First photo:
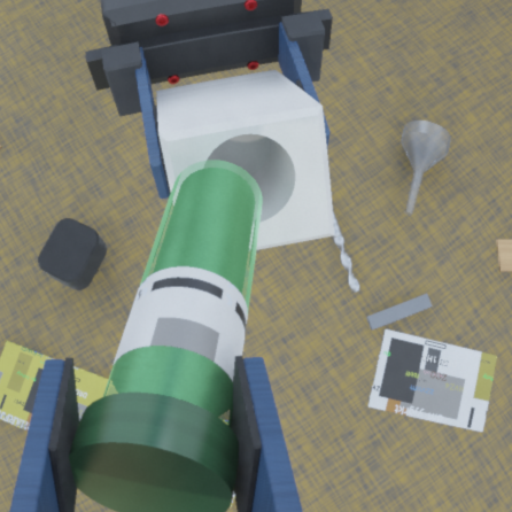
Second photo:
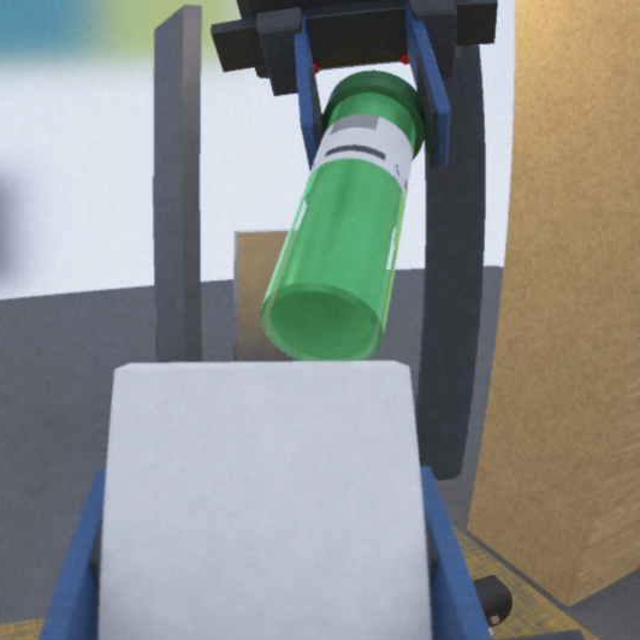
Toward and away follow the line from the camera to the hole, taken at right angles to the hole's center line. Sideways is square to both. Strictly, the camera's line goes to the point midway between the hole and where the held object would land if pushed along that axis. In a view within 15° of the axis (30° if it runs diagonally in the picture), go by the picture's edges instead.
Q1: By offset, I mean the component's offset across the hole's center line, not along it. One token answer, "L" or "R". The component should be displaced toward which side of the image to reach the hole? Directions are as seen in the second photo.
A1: L
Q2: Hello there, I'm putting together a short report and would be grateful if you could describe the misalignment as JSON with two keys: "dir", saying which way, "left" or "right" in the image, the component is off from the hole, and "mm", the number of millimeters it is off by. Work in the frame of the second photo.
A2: {"dir": "right", "mm": 11.0}
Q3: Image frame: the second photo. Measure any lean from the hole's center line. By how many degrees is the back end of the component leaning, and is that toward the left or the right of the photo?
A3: 15°, toward the right.
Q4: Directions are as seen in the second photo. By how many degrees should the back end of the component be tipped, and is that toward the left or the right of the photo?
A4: 15°, toward the left.
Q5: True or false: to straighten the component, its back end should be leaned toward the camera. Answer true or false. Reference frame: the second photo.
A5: true
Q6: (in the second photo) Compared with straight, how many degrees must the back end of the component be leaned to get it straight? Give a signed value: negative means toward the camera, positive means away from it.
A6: -13°
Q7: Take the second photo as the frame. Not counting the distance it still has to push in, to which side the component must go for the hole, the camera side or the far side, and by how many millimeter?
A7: To the far side, 1.2 mm.
